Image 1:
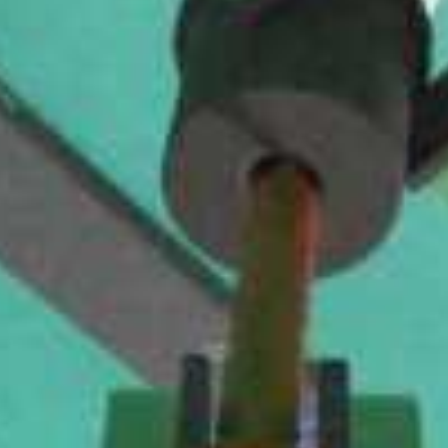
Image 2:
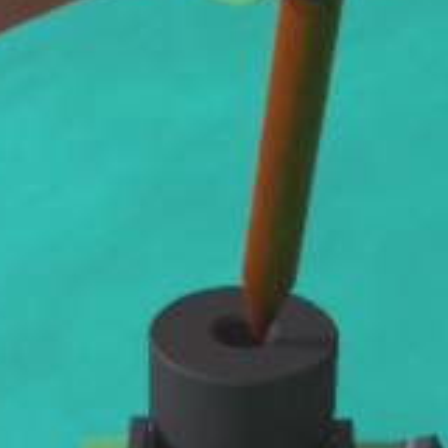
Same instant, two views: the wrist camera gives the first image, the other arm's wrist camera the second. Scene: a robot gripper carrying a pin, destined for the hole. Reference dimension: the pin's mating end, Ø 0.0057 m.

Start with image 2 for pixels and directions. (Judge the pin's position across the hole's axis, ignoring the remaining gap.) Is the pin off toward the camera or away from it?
toward

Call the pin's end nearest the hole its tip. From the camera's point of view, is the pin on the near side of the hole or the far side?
The near side.

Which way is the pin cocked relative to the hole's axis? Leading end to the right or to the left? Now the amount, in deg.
6 degrees left

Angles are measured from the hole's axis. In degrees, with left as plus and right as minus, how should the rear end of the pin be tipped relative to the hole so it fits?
+6°

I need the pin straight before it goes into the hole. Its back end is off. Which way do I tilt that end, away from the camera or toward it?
Away from the camera.
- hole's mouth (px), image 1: (281, 187)
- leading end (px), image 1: (286, 162)
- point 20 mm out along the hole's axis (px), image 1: (258, 332)
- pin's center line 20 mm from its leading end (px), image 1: (275, 267)
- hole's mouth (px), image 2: (243, 330)
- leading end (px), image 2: (259, 339)
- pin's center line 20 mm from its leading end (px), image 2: (283, 184)
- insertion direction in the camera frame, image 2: [-0.05, 0.85, 0.53]
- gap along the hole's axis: 0.2 mm
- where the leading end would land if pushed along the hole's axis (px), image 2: (258, 341)
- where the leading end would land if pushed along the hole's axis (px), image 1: (287, 161)
